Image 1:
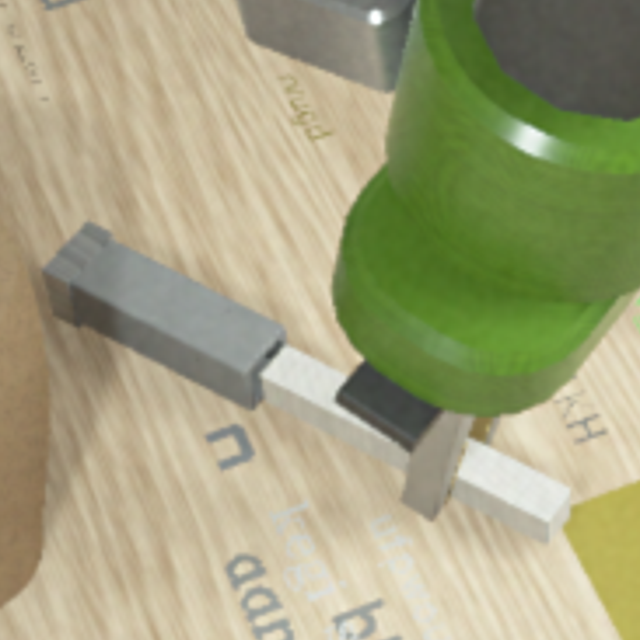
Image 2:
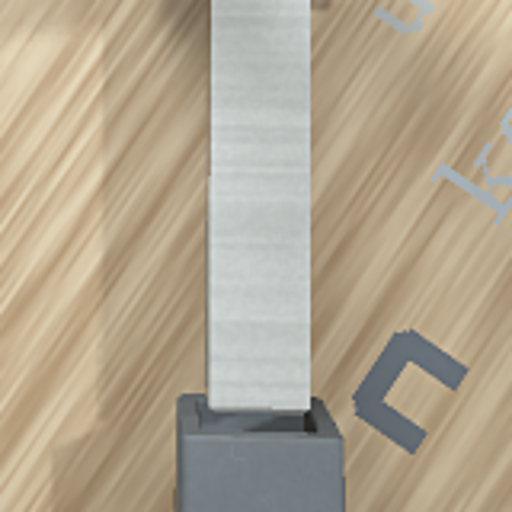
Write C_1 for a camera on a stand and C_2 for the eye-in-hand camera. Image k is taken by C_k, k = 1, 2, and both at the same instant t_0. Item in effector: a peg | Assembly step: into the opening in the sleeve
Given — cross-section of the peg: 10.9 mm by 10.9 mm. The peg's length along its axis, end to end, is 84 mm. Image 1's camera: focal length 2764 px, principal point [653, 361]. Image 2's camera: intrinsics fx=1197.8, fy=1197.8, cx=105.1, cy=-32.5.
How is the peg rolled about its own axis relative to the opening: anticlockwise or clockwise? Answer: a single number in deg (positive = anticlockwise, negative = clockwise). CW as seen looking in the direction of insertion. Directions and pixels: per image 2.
0
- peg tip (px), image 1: [273, 372]
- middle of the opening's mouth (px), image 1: [268, 369]
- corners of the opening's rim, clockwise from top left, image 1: [280, 337], [285, 367], [256, 401], [251, 372]
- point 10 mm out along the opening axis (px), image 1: [301, 386]
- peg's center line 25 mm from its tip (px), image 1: [356, 414]
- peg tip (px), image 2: [255, 401]
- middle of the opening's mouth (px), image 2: [255, 414]
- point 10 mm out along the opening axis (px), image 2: [255, 323]
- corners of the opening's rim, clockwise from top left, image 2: [197, 398], [303, 401], [318, 432], [202, 429]
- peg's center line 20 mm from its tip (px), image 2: [255, 221]
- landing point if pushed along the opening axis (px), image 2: [255, 414]
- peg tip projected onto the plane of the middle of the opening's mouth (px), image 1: [268, 369]

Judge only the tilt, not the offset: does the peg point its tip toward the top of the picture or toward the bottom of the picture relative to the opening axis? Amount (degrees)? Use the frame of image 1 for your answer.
0 degrees
